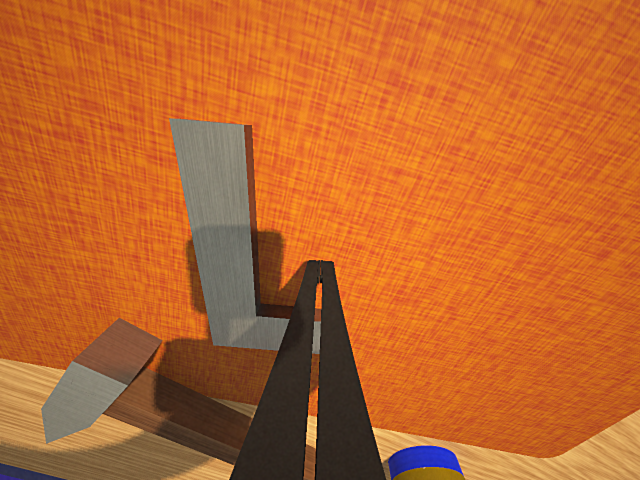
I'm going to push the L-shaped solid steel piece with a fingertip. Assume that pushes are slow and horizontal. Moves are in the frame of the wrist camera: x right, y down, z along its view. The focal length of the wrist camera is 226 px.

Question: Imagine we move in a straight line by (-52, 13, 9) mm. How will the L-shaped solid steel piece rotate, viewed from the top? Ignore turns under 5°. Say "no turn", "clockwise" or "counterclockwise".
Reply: no turn

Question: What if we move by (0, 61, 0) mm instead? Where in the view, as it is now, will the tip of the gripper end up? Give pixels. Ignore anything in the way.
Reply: (320, 379)
